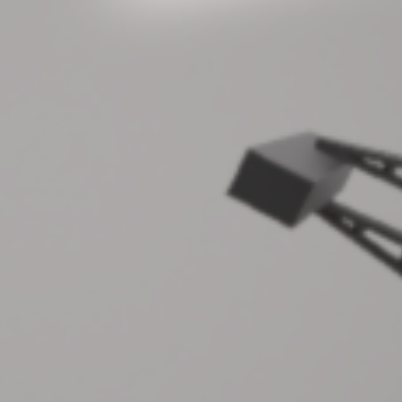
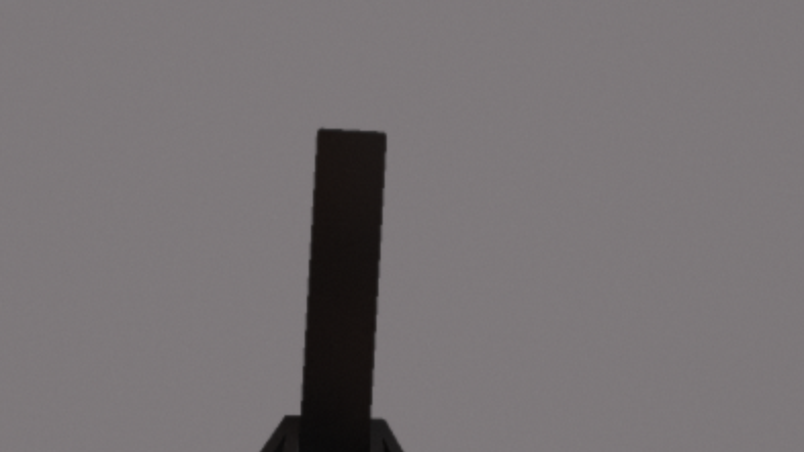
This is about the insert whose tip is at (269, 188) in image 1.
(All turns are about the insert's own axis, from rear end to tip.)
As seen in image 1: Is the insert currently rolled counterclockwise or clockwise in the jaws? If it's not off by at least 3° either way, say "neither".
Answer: neither
